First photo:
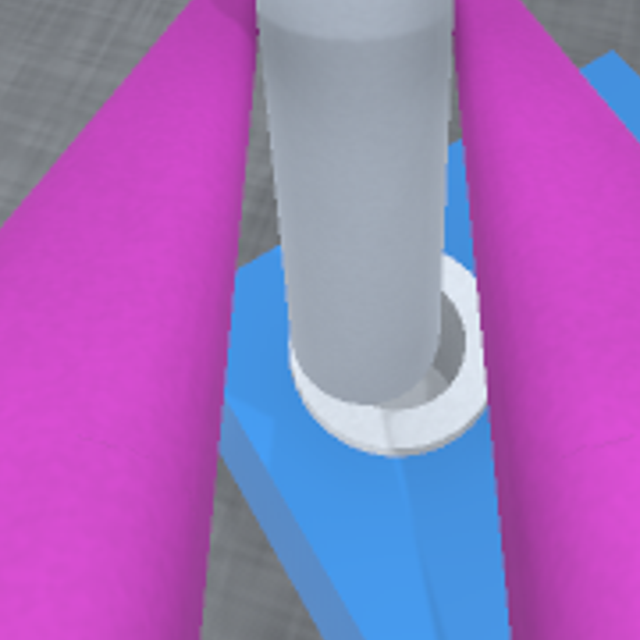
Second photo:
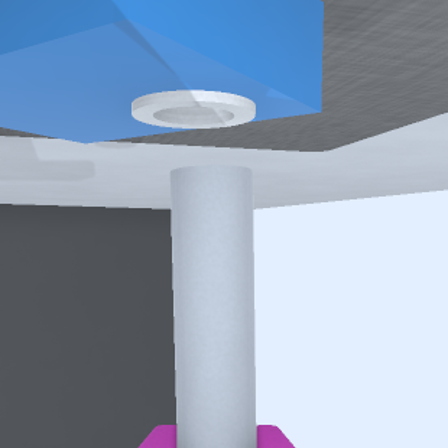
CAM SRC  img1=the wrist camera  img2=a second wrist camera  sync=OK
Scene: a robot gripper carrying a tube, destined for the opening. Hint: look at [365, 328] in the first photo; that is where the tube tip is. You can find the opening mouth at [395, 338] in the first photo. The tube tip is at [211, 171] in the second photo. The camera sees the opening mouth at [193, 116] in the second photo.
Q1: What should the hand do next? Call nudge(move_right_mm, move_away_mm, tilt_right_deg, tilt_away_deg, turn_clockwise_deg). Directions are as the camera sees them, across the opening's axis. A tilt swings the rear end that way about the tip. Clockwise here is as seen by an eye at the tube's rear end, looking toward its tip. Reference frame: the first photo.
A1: nudge(3.6, 5.2, 1, 2, 0)
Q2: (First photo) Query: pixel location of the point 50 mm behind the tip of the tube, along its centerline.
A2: [356, 65]
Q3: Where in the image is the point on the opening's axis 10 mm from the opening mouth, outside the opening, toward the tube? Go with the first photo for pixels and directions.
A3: [396, 295]
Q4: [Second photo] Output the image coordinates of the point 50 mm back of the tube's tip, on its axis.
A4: [216, 410]
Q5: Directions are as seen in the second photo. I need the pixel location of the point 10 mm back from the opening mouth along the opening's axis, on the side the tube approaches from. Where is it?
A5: [194, 164]
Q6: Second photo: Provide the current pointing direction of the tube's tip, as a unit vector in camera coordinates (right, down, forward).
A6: [-0.02, -0.99, -0.10]
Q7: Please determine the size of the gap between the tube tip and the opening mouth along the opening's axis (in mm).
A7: 12.1 mm
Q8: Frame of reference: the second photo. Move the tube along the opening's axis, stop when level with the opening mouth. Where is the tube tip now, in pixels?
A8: [211, 110]
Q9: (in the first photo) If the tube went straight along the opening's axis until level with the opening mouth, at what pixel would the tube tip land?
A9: [364, 379]
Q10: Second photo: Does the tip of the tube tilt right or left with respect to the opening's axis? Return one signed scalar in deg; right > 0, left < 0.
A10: -1
